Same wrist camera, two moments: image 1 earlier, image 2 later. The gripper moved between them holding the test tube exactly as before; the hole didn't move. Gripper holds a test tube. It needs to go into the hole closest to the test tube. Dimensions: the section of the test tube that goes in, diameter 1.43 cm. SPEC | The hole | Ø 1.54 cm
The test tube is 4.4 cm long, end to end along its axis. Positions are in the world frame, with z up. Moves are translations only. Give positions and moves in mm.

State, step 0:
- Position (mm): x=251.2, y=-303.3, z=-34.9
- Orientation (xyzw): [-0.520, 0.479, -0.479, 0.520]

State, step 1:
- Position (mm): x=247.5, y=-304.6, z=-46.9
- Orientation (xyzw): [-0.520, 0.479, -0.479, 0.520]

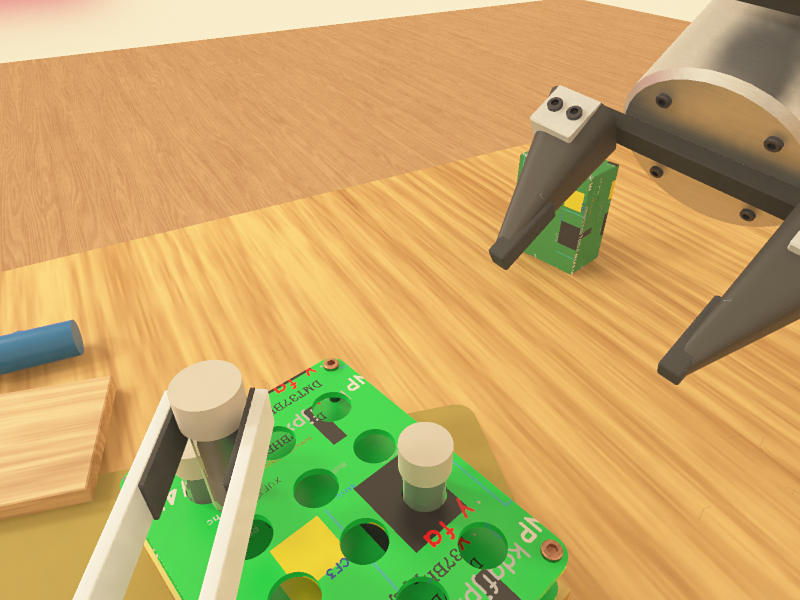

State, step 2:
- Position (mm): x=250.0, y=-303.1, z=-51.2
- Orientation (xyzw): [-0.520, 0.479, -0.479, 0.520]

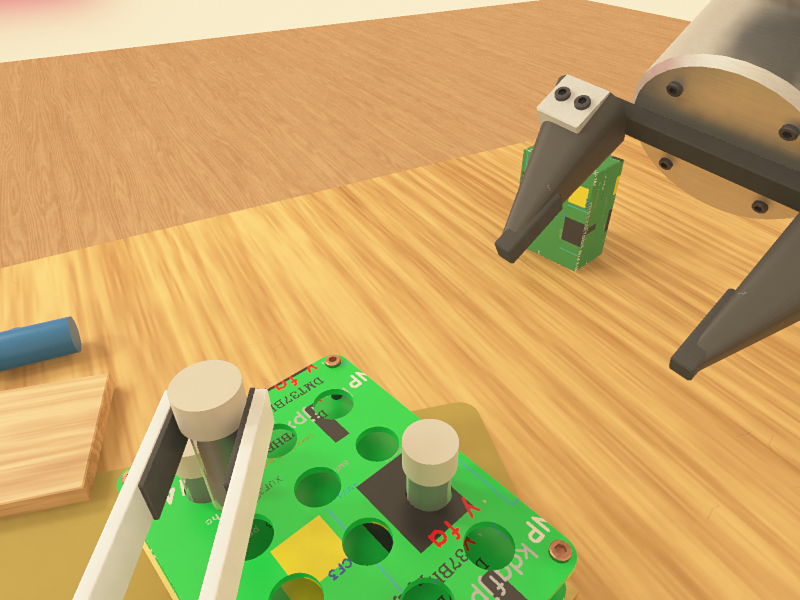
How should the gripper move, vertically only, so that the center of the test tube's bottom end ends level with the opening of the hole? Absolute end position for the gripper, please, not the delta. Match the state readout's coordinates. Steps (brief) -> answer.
Now at x=250.0, y=-303.1, z=-51.2
Move by x=0.0, y=0.0, z=-18.7
x: 250.0 + 0.0 = 250.0
y: -303.1 + 0.0 = -303.1
z: -51.2 - 18.7 = -69.9
=> x=250.0, y=-303.1, z=-69.9
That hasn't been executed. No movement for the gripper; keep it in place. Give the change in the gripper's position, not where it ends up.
x=0.0, y=0.0, z=0.0
